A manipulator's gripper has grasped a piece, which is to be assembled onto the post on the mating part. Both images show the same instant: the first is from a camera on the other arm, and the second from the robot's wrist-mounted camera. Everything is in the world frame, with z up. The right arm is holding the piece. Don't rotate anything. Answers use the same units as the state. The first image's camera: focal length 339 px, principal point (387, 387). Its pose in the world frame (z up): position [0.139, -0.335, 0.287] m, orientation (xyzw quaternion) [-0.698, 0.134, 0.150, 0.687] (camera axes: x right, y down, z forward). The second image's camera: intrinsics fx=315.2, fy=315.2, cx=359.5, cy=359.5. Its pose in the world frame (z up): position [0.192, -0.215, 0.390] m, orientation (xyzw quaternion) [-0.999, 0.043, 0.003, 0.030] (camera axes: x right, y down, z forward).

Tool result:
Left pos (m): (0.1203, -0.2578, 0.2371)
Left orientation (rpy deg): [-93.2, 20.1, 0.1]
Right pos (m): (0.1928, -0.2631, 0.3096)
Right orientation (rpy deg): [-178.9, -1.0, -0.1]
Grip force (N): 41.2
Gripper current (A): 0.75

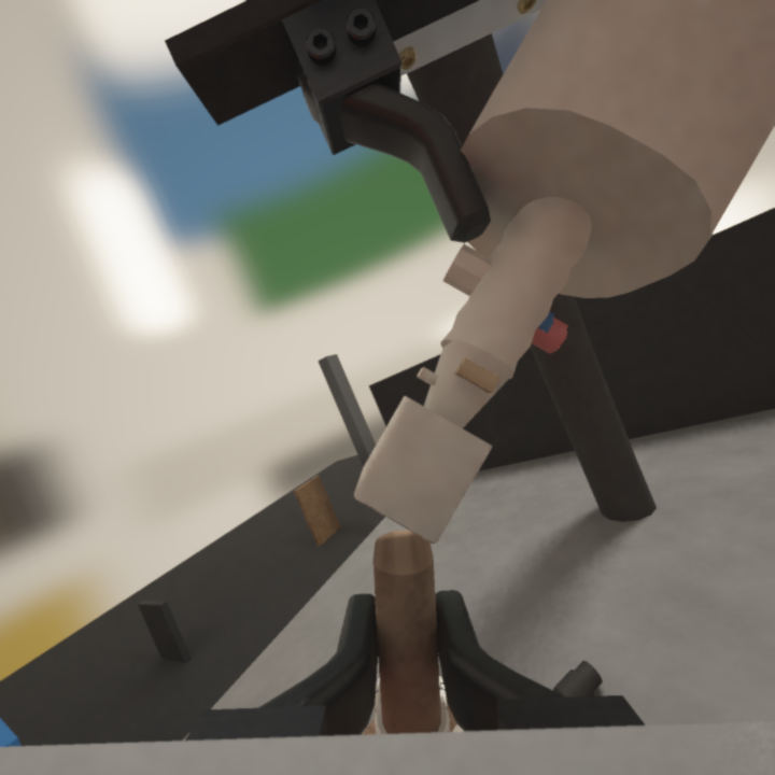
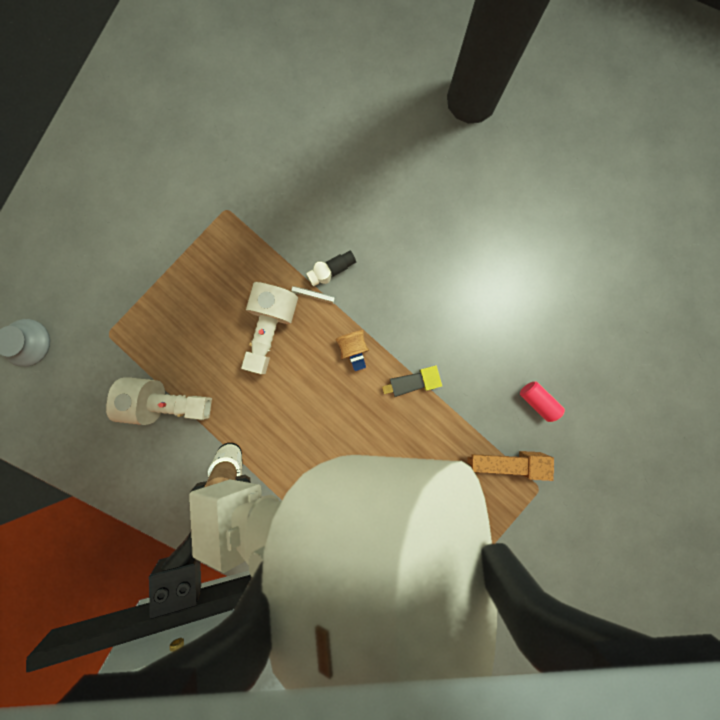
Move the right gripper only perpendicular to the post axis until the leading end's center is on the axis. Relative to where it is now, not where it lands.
(0.0012, 0.0020, -0.0004)
